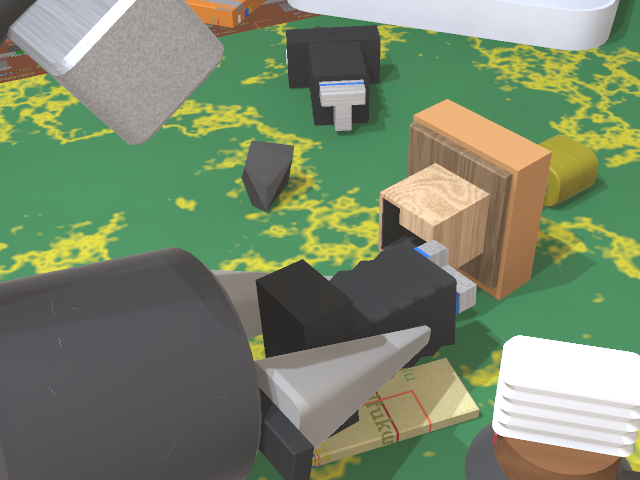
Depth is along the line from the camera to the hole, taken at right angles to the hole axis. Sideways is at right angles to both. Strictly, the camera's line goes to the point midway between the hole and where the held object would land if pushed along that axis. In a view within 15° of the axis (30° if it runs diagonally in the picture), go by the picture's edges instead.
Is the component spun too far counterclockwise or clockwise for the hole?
Counterclockwise
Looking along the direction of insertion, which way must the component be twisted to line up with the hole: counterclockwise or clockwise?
clockwise
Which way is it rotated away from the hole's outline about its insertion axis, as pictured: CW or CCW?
CCW
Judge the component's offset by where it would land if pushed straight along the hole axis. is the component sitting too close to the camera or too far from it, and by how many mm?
too close to the camera, 15.2 mm
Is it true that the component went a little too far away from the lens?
No
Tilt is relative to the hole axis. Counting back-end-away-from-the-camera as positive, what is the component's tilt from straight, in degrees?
3 degrees
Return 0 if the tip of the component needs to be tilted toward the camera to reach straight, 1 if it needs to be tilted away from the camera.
1
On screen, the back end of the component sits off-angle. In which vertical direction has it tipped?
Up
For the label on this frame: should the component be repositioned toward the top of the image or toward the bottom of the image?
Top
